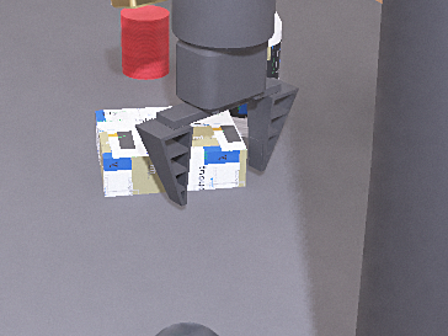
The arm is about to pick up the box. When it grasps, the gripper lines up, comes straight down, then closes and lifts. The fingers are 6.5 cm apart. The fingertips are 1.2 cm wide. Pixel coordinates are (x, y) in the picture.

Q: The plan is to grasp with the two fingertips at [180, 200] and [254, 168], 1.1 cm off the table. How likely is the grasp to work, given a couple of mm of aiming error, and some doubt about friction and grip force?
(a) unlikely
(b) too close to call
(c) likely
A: a
